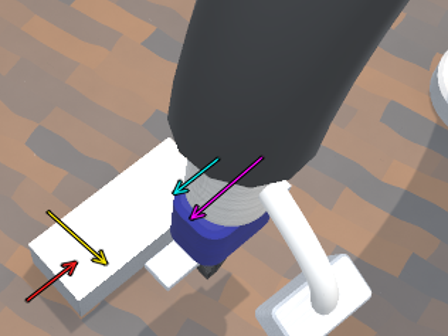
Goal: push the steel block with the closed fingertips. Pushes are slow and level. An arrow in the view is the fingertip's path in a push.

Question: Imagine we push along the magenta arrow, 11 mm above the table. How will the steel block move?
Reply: It slides, and turns clockwise by about 10° (seen from above).
